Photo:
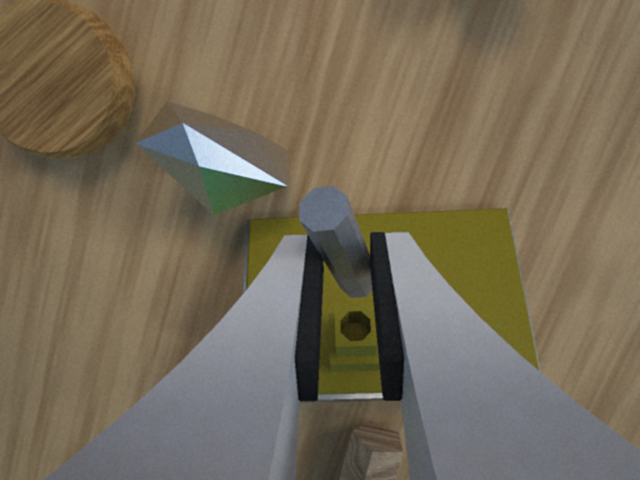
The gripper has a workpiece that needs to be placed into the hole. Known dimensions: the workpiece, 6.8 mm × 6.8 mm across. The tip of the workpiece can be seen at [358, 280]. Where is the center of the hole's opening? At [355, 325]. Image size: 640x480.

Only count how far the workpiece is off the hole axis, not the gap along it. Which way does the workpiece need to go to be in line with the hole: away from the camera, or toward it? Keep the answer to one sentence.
It needs to go away from the camera.

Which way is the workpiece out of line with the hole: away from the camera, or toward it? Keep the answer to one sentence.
It is out of line toward the camera.

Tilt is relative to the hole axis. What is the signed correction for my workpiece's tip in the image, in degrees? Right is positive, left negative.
-10°

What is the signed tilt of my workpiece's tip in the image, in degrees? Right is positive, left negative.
10°

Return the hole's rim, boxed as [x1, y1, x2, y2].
[340, 311, 370, 340]

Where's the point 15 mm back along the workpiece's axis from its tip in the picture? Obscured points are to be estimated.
[342, 247]

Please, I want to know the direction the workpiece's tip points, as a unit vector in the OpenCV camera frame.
[0.24, 0.42, 0.88]

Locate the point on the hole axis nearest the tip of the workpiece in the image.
[356, 267]

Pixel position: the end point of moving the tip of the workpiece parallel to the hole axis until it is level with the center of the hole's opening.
[356, 335]
